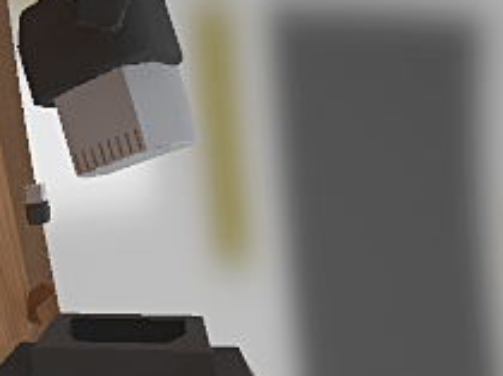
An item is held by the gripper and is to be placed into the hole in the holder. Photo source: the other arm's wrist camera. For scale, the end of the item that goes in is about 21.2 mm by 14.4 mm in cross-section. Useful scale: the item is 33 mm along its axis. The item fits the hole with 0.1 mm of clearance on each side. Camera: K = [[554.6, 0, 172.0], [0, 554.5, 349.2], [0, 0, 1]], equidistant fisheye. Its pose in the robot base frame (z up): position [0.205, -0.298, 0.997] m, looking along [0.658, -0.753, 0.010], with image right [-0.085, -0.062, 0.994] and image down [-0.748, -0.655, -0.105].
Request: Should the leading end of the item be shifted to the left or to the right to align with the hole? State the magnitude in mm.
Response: left, 1 mm
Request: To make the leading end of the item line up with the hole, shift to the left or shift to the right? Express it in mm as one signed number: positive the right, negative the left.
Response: -1
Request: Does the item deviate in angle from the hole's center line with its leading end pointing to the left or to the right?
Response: right
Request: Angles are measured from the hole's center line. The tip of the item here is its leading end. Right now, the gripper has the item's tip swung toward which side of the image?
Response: Right
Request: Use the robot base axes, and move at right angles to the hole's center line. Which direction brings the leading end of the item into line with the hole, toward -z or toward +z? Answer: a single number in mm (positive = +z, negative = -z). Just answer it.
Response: -1
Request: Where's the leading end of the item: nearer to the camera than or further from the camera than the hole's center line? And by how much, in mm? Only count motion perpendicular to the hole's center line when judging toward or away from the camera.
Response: further, 7 mm
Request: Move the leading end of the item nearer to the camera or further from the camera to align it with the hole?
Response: nearer
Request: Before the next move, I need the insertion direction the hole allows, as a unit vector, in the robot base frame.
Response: [-0.50, -0.86, -0.13]
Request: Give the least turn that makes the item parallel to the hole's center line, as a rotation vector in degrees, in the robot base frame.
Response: [15, -9, 5]
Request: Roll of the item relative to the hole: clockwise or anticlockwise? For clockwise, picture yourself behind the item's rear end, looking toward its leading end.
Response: clockwise
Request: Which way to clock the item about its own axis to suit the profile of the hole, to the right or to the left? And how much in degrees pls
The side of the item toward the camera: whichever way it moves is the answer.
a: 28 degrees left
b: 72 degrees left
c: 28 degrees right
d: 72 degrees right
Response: c
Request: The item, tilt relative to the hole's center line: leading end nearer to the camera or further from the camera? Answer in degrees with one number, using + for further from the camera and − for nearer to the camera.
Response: -5
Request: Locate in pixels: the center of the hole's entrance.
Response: (125, 329)
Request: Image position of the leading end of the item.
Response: (132, 161)
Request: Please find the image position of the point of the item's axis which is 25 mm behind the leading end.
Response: (94, 34)
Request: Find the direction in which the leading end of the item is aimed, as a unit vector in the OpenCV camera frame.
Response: [0.28, 0.93, 0.24]
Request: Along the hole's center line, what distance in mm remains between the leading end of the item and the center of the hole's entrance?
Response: 29 mm
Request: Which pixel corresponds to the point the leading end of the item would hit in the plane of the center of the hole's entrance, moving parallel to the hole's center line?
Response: (130, 319)
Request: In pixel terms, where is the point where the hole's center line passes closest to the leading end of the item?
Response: (127, 160)
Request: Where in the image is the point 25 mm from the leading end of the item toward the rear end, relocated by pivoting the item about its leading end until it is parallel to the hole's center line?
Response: (136, 25)
